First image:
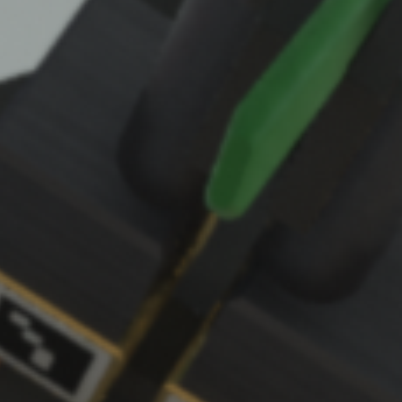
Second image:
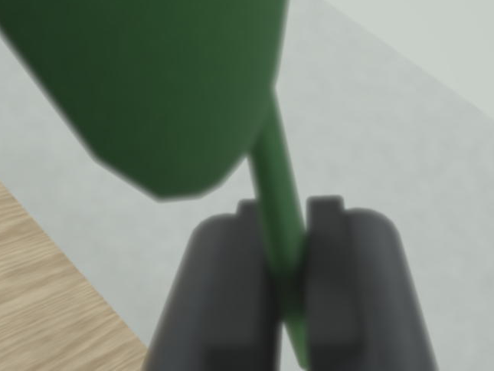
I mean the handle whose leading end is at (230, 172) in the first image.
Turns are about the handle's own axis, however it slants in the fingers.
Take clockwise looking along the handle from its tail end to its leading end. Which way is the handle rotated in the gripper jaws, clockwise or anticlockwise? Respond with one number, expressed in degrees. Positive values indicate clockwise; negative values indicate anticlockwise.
11
